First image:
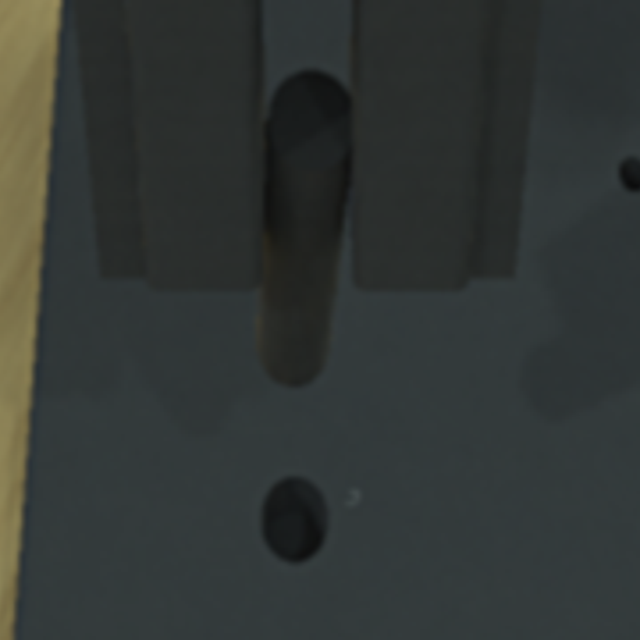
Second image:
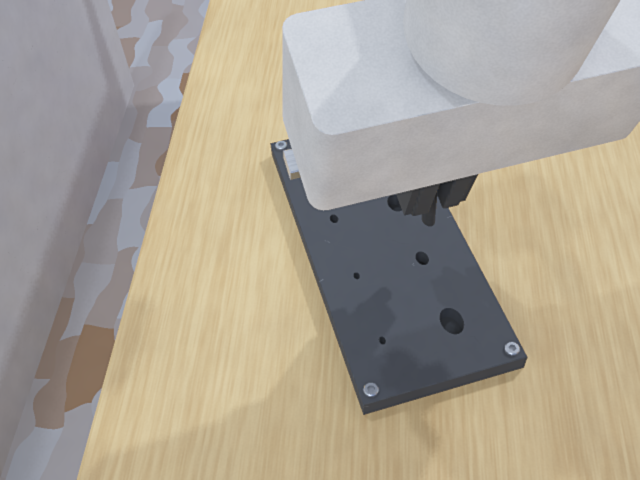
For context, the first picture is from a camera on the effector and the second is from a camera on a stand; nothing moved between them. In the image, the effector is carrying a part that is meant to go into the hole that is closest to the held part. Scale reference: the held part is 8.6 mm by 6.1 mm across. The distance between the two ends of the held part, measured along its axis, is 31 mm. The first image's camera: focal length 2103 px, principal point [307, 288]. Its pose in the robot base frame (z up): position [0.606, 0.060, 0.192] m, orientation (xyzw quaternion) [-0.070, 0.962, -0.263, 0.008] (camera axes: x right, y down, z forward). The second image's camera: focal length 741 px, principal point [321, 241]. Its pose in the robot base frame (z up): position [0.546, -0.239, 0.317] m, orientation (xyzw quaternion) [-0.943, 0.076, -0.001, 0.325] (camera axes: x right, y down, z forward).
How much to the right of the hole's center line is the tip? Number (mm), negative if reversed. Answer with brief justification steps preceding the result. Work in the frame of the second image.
Tip at [428, 219], hole at [422, 258]
Gap along the axis ≈ 32.2 mm
Pushed straight in, it lands at [424, 259]
Its miss has a component of 2.2 px to the right
Scale that way ≈ 1.98 px/mm
Offset = 2.2 / 1.98 = 1.1 mm
Answer: 1.1
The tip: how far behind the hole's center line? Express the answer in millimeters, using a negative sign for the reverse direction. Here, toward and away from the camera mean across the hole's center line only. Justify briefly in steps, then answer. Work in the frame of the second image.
The second image: tip at [428, 219], hole at [422, 258]
The first image: tip at [293, 341], hole at [294, 519]
Let g be the gap along the axis, d the offset away from the second image's camera, and s the offset to the right in the second image
s ≈ 1.1 mm
In the second image it looks 18.6 mm out along the axis: 0.6 g + 0.8 d = 18.6
In the first image it looks 14.4 mm out along the axis: 0.41 g - 0.83 d + 0.37 s = 14.4
Solving: g = 32.2 mm, d = -0.9 mm
Answer: -0.9
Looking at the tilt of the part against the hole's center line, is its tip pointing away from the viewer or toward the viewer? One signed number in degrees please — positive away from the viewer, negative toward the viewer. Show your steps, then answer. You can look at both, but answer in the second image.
If it were straight, the part would be seen about 40° from end-on
It's seen about 39° from end-on
Its top leans 40 - 39 = 1° toward the viewer, so its tip points away from the viewer
Answer: 1
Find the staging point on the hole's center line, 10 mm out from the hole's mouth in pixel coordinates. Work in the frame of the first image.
[296, 473]
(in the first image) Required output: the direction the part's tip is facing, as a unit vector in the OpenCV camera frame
[-0.05, 0.51, 0.86]
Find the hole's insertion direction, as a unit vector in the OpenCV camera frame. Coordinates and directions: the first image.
[-0.02, 0.51, 0.86]
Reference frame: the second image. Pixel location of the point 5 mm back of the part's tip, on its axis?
[428, 212]
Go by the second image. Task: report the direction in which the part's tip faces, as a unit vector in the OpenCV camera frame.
[0.07, 0.60, 0.80]
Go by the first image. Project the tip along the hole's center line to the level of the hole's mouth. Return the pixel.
[288, 506]
